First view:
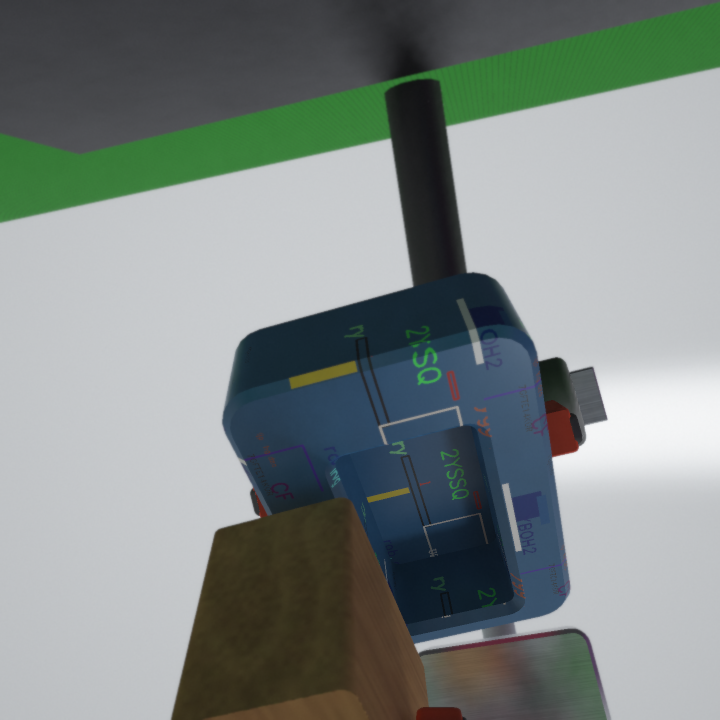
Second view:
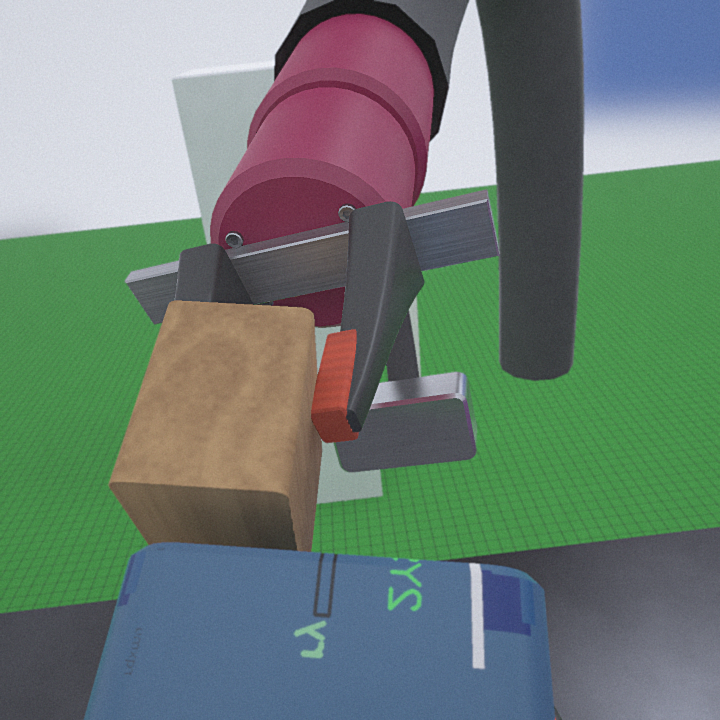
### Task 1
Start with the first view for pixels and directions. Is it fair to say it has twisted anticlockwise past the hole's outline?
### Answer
Yes
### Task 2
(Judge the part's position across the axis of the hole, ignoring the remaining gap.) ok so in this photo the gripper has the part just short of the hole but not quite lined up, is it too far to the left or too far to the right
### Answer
too far to the left
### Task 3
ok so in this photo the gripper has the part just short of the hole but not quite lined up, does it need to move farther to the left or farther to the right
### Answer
farther to the right
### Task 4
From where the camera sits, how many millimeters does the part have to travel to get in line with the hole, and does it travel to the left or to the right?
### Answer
24 mm, to the right
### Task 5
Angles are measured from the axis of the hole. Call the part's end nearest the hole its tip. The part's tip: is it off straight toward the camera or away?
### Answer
Away, by 3°.
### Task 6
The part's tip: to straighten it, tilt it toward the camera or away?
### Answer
Toward, by 3°.
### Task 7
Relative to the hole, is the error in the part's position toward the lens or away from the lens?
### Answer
Away from the lens
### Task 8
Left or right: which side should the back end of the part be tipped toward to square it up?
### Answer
Right
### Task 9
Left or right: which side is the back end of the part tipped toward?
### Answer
Left
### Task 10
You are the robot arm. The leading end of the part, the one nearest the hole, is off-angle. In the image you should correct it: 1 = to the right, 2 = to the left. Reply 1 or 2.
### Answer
2
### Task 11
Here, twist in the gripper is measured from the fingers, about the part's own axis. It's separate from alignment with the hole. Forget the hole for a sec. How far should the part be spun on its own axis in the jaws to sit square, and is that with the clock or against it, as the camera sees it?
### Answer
20 degrees with the clock
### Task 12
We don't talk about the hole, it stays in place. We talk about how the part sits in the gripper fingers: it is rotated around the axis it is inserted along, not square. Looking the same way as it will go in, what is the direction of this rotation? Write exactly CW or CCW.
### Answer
CCW
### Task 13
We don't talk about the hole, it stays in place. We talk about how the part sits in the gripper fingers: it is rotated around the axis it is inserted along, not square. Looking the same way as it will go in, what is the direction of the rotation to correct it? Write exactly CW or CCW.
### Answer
CW
